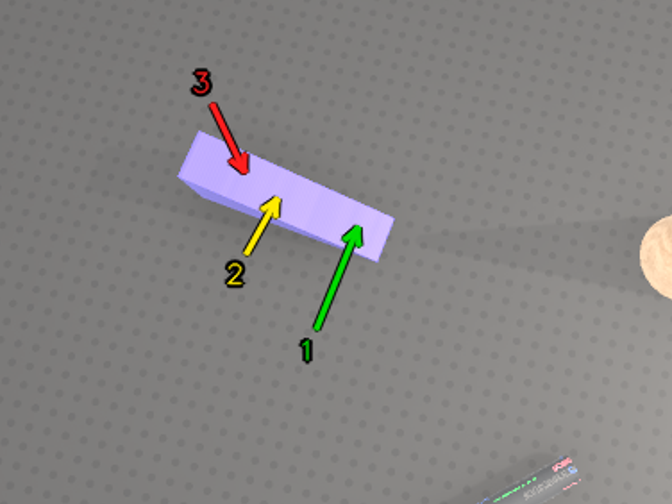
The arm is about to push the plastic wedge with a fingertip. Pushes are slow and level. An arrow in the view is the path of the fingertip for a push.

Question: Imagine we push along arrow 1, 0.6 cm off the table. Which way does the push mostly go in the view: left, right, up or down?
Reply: up

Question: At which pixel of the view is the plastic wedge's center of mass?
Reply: (267, 192)

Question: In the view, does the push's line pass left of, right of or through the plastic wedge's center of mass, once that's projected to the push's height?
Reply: Right of it

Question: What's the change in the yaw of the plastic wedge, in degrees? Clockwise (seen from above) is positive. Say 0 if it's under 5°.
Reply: -20
